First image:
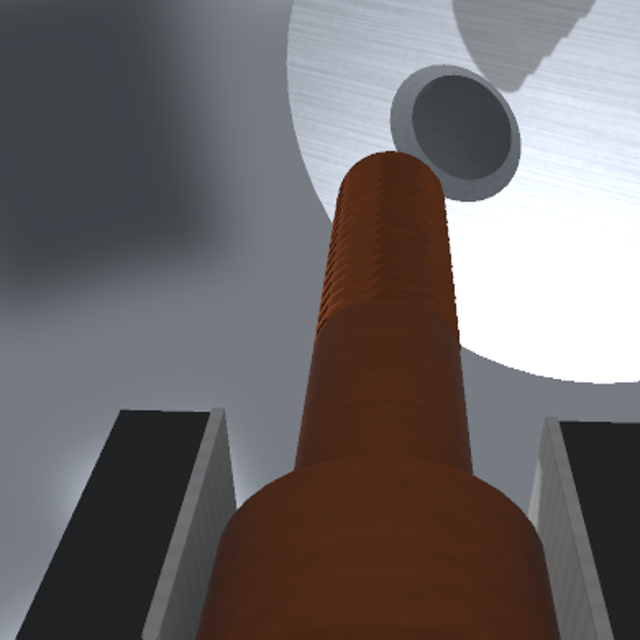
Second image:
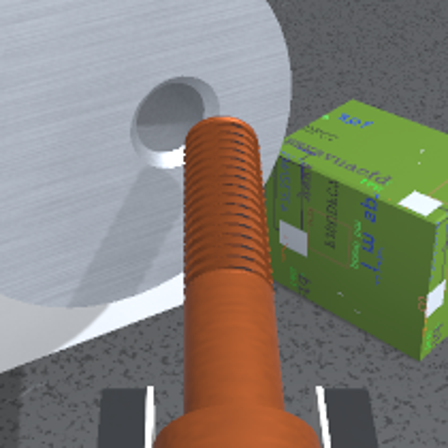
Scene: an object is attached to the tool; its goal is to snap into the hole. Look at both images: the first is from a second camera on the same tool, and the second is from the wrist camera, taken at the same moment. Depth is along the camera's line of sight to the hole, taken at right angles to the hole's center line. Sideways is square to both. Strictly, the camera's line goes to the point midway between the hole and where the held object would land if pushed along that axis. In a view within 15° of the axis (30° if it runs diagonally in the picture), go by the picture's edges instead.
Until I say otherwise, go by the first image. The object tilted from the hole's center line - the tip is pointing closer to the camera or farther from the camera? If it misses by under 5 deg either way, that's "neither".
farther

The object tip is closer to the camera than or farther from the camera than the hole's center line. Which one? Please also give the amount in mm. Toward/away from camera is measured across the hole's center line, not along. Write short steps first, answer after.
The first image: tip at (390, 201), hole at (453, 137)
The second image: tip at (221, 143), hole at (176, 123)
Let g be the gap along the axis, d the offset away from the first image's camera, and s the offset to the right in the first image
s ≈ -0.1 mm
In the first image it looks 9.5 mm out along the axis: 0.6 g + 0.8 d = 9.5
In the second image it looks 7.4 mm out along the axis: 0.61 g - 0.2 d - 0.77 s = 7.4
Solving: g = 12.8 mm, d = 2.3 mm
Answer: farther, 2.3 mm

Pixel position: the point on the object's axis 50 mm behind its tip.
(381, 537)

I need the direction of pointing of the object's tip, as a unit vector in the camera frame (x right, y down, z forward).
[0.01, -0.59, 0.80]

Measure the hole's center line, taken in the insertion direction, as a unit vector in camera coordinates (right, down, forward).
[0.47, -0.64, 0.60]

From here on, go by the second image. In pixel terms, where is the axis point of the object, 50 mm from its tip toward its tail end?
(234, 425)

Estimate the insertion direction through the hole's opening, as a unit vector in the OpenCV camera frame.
[-0.46, -0.44, 0.77]

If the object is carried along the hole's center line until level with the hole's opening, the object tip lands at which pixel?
(183, 111)

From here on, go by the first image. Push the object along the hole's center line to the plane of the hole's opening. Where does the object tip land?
(441, 148)
